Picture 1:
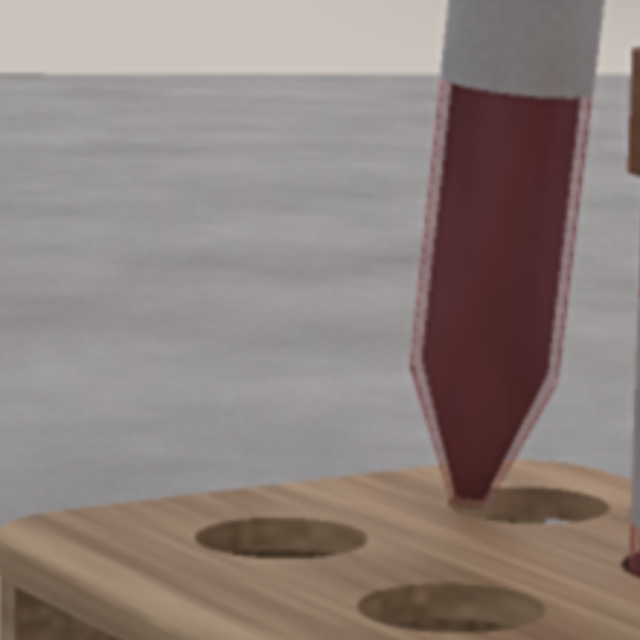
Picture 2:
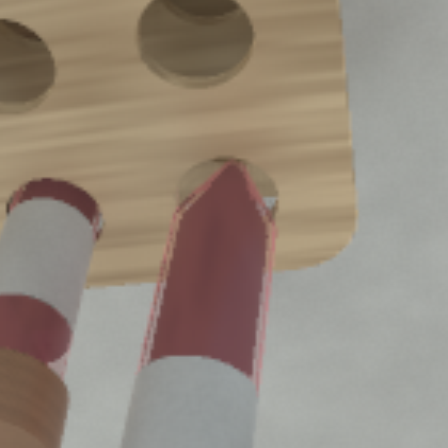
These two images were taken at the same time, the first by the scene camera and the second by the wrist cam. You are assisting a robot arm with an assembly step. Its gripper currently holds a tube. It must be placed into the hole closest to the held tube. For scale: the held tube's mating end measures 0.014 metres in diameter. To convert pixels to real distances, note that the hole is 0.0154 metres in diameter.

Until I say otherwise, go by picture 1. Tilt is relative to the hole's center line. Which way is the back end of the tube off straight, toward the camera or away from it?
Toward the camera, by 2°.

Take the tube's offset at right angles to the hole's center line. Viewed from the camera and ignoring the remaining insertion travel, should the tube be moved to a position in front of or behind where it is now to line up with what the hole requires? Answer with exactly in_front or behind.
behind
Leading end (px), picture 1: (469, 503)
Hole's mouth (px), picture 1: (528, 505)
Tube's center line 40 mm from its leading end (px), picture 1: (517, 79)
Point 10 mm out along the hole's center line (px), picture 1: (532, 400)
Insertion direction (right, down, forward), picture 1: [-0.03, 0.98, 0.17]
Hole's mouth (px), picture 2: (226, 199)
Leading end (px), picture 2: (234, 169)
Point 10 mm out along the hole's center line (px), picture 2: (223, 243)
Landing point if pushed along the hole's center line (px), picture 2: (234, 168)
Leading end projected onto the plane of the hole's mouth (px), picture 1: (469, 506)
